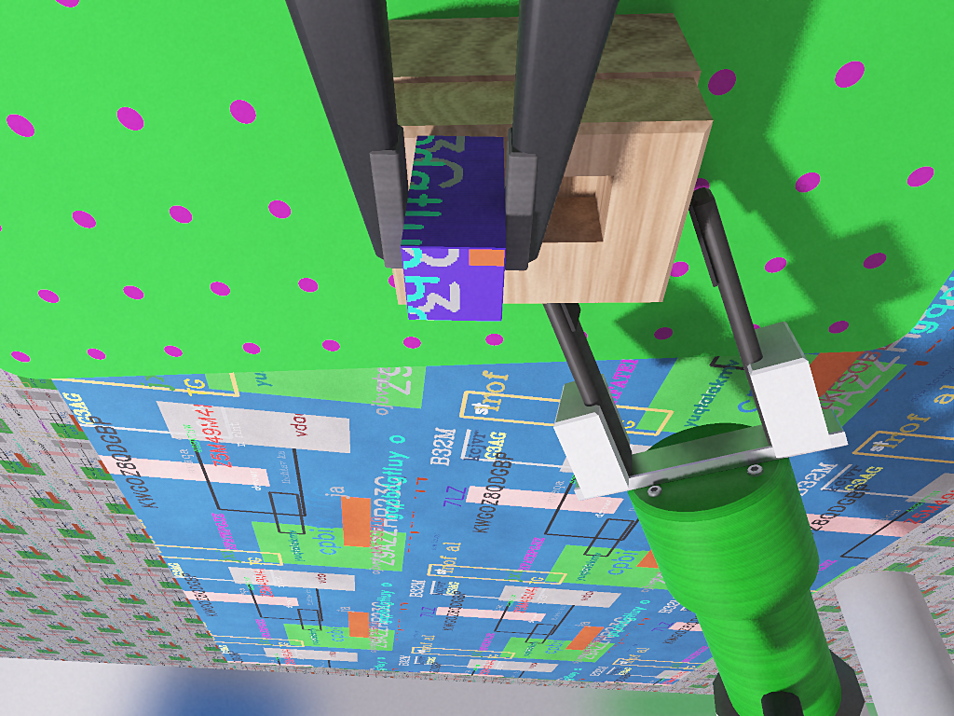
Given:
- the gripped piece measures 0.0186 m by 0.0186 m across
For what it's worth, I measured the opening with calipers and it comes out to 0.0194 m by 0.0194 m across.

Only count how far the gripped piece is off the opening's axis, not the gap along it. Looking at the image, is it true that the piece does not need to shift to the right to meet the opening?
No
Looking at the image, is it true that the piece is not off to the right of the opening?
Yes
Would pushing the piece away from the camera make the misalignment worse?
No
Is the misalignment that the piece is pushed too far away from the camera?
No
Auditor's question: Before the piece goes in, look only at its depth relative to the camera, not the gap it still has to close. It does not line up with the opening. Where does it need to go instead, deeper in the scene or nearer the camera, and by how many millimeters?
Deeper in the scene, 14.3 mm
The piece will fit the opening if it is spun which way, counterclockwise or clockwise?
counterclockwise
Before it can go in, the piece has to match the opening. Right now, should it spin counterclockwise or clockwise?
counterclockwise
